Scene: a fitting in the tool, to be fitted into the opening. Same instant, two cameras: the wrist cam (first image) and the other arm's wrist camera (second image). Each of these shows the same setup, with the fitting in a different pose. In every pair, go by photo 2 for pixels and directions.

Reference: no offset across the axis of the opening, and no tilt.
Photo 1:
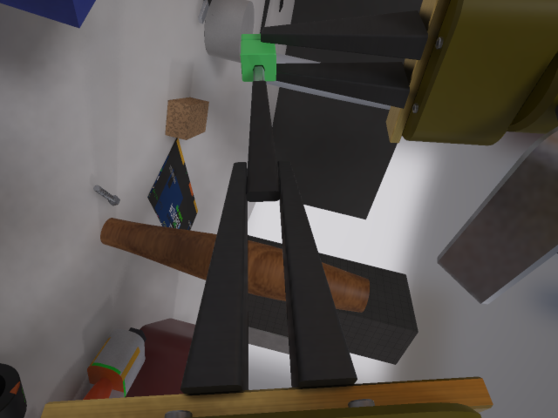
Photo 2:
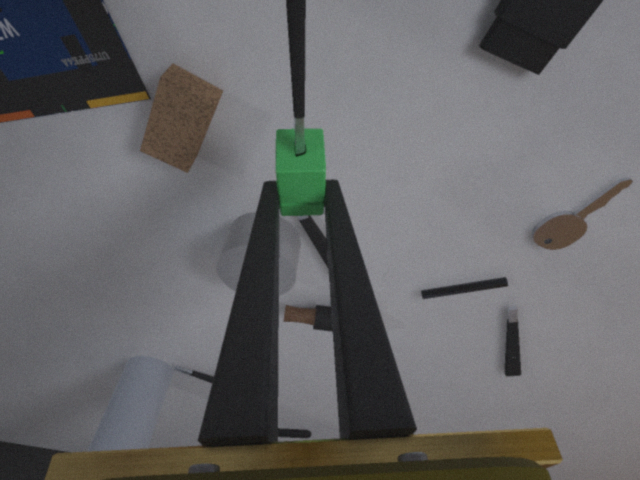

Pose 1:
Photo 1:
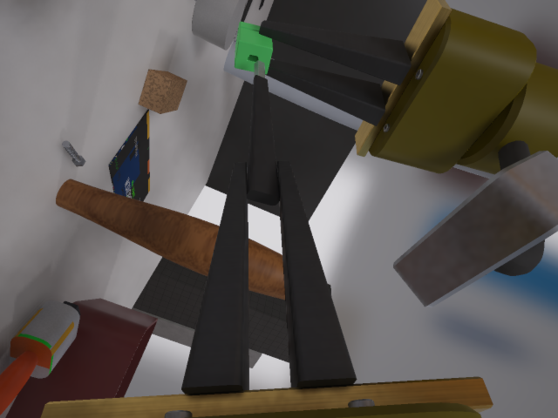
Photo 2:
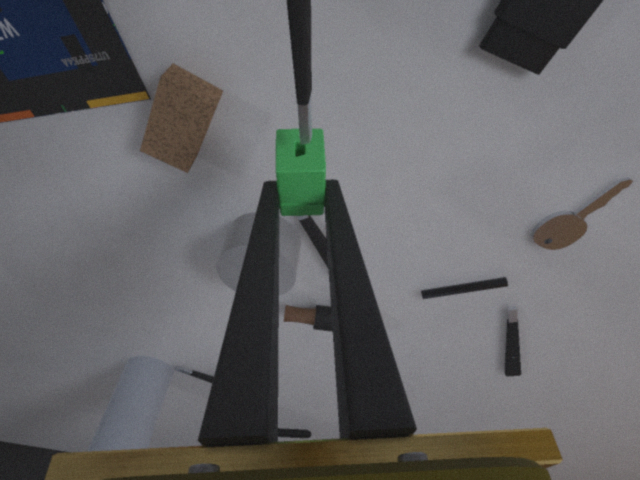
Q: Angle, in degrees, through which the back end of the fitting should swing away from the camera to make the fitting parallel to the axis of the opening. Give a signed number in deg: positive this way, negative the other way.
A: 0
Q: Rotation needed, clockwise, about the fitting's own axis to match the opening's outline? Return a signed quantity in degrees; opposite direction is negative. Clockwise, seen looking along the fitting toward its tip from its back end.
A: -12
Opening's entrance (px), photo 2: (300, 148)
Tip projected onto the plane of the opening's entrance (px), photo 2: (306, 156)
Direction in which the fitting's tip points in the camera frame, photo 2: [0.01, 0.51, 0.86]
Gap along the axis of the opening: 7 mm

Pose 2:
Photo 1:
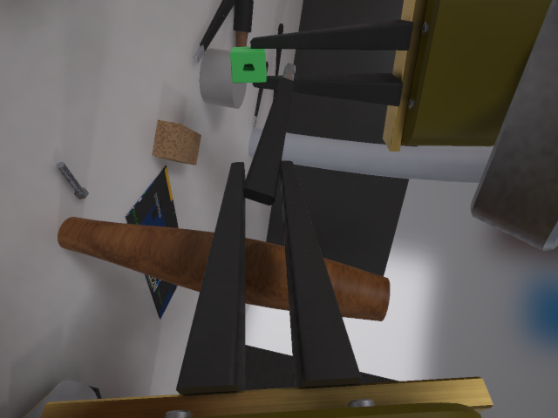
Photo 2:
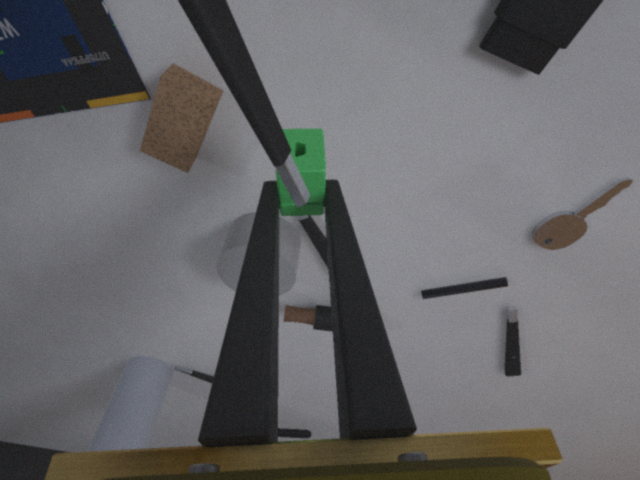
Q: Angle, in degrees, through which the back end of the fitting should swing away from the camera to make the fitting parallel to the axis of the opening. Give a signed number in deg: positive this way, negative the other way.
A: -14
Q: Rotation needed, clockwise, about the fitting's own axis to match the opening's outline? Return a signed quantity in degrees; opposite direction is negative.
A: -20
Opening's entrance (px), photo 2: (300, 148)
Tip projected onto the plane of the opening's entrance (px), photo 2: (304, 206)
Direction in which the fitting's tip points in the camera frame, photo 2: [0.34, 0.65, 0.68]
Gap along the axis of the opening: 3 mm

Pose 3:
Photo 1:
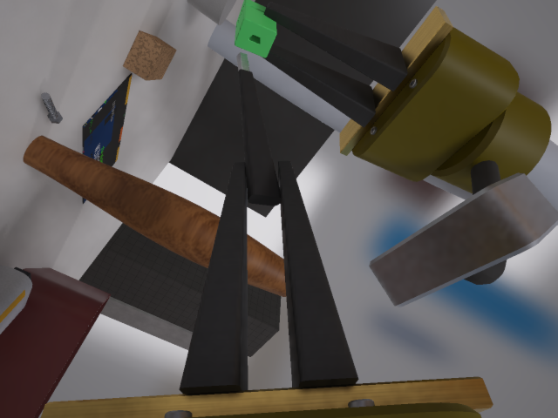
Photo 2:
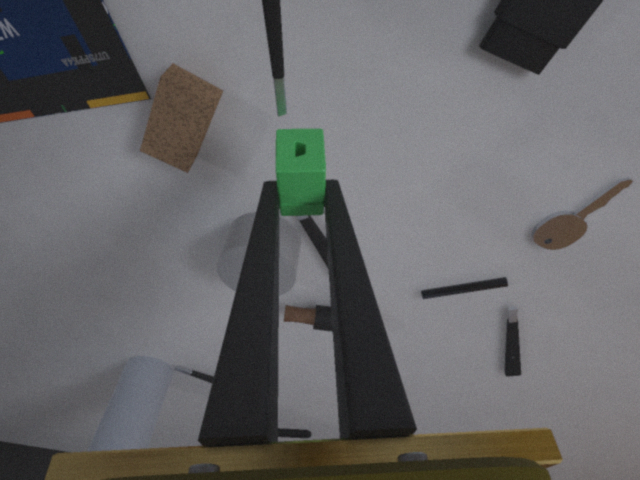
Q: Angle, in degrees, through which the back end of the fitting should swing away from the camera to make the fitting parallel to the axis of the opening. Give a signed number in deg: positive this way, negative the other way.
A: 7
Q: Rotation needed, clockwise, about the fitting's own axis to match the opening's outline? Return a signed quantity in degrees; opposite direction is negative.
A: 1
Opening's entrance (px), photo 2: (300, 148)
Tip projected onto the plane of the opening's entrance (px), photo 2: (284, 137)
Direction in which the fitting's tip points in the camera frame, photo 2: [-0.02, 0.40, 0.92]
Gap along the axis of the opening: 11 mm

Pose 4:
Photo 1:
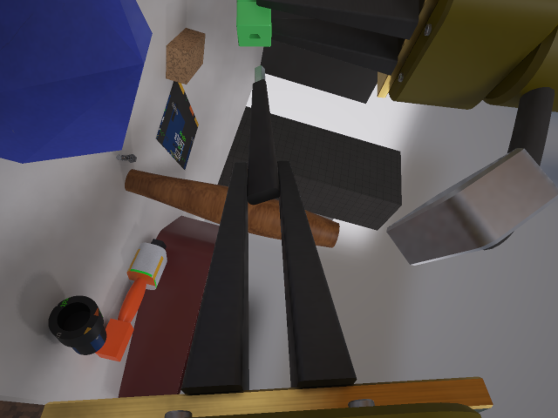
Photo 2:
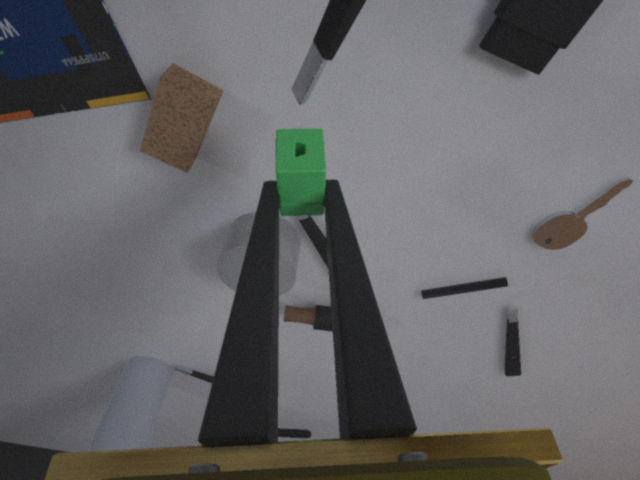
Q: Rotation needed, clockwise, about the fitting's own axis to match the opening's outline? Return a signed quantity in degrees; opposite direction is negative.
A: 23
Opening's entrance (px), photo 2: (300, 148)
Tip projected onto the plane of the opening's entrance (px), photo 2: (301, 153)
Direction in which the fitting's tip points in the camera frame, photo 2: [-0.41, 0.47, 0.78]
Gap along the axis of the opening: 20 mm
